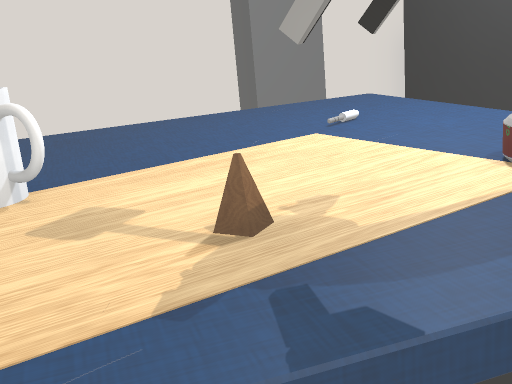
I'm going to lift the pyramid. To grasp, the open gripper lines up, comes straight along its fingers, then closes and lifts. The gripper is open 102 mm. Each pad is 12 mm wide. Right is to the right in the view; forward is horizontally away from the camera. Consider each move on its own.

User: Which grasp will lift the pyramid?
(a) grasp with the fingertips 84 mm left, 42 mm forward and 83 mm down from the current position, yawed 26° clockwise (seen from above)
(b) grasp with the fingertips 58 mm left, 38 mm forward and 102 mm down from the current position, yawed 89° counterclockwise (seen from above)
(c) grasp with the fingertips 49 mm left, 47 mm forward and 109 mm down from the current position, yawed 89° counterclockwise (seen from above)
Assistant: (b)
